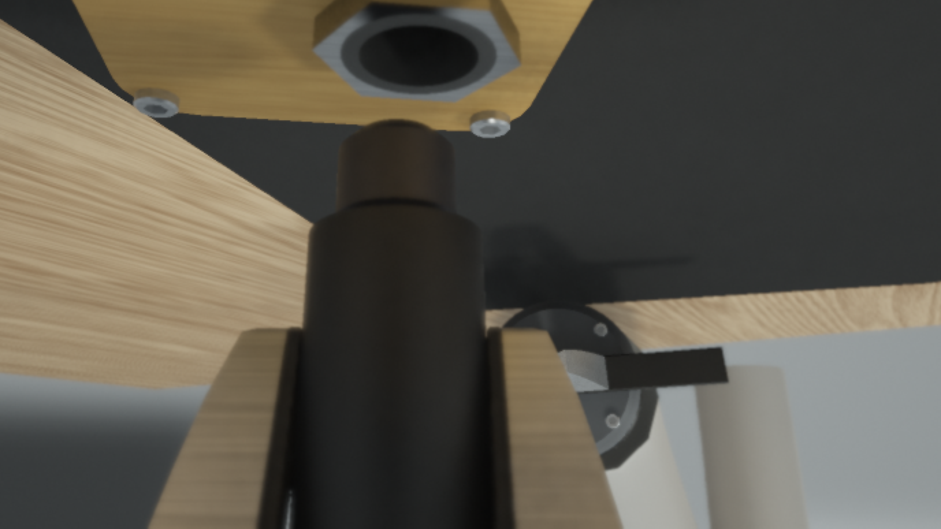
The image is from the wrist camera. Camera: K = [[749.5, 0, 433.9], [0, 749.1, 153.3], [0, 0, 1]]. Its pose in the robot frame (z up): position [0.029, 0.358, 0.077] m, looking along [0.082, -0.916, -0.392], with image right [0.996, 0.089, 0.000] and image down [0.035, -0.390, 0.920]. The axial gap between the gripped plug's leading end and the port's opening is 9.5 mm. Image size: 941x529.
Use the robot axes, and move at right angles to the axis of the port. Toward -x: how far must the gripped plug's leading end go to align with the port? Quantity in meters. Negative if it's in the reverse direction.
-0.0024

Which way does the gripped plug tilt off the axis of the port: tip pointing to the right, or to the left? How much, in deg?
0°

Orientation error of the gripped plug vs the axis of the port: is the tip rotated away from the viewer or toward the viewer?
Away

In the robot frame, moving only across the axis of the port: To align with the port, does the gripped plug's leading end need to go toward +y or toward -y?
+y

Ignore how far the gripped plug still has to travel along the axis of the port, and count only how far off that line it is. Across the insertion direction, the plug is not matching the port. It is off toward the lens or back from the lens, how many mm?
Back from the lens, 4.9 mm.

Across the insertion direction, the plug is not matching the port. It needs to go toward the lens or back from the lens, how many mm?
Toward the lens, 4.9 mm.

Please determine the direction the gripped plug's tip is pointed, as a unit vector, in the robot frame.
[0.00, -0.06, -1.00]

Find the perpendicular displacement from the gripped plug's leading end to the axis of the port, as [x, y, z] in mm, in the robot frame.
[2.4, 5.0, 0.0]

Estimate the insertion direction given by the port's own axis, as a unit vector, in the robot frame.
[0.00, 0.00, -1.00]
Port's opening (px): (418, 57)
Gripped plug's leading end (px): (397, 138)
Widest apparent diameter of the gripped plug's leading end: 80 px
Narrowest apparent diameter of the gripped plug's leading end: 37 px
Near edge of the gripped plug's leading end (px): (397, 118)
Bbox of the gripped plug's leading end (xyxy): [357, 118, 437, 155]
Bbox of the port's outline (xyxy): [358, 24, 478, 86]
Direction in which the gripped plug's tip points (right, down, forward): [-0.01, -0.90, 0.44]
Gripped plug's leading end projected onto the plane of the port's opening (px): (398, 75)
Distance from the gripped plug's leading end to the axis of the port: 0.0056 m
